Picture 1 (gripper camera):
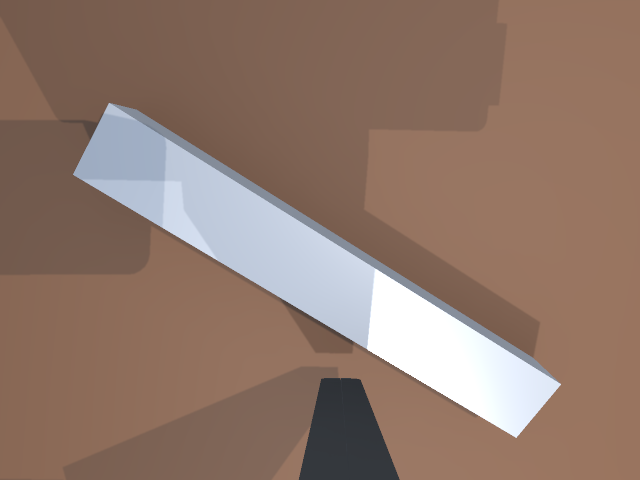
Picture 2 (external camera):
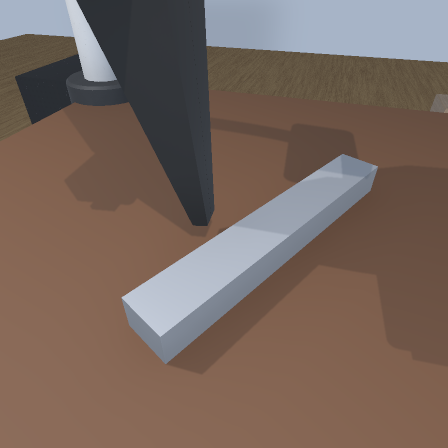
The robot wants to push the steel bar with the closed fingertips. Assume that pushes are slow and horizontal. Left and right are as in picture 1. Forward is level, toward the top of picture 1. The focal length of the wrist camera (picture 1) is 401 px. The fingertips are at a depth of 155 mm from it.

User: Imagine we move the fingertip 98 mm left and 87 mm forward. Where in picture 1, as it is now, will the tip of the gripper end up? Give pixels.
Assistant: (54, 153)

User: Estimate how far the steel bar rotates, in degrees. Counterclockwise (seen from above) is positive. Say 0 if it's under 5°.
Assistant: 0

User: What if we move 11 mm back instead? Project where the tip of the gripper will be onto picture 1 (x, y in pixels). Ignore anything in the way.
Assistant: (339, 410)
